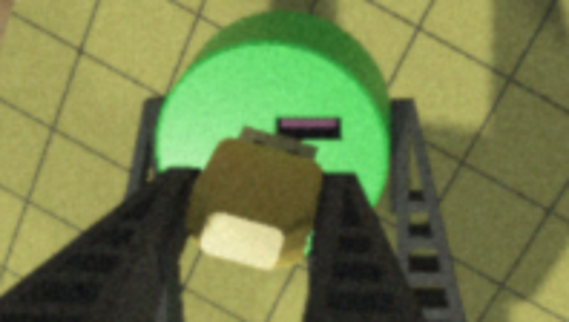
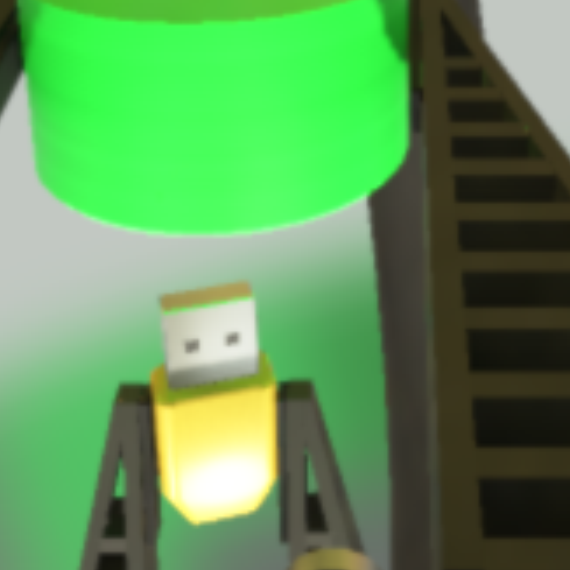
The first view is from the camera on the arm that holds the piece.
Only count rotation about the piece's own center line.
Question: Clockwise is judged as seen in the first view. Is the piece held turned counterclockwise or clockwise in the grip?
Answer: Clockwise
